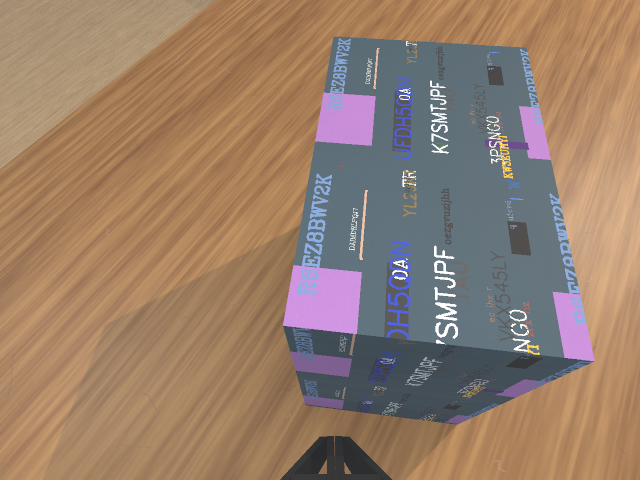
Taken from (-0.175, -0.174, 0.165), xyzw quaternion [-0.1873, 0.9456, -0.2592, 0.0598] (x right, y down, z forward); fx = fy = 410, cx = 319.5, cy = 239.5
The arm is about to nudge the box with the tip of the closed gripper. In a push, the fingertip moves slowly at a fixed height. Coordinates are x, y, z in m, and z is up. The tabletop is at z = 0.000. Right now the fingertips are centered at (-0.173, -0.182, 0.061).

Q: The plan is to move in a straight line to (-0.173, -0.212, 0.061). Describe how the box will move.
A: It slides along with almost no turn.

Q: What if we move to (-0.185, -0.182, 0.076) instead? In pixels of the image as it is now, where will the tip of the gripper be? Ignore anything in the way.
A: (390, 466)
